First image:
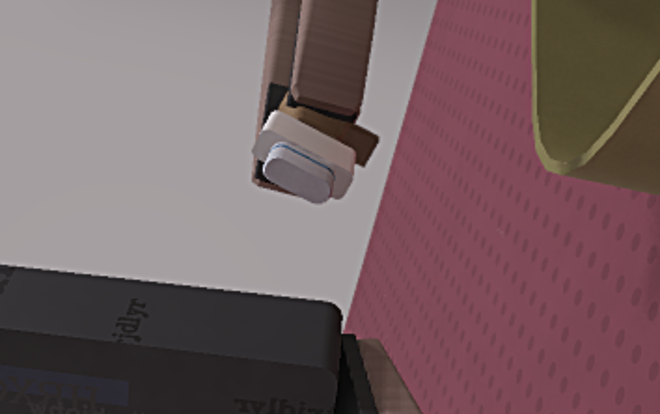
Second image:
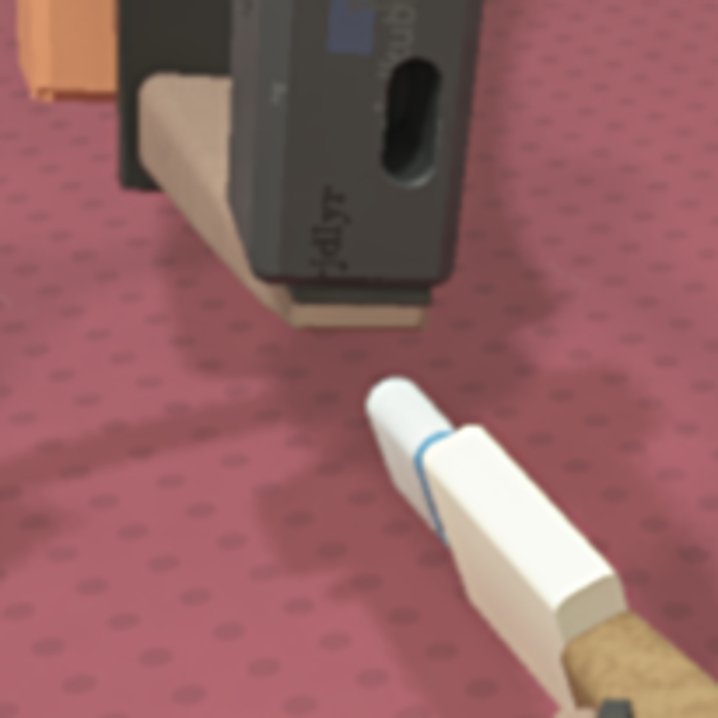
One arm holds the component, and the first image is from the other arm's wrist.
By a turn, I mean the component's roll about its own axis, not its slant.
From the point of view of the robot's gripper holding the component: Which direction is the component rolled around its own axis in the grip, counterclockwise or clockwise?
Counterclockwise
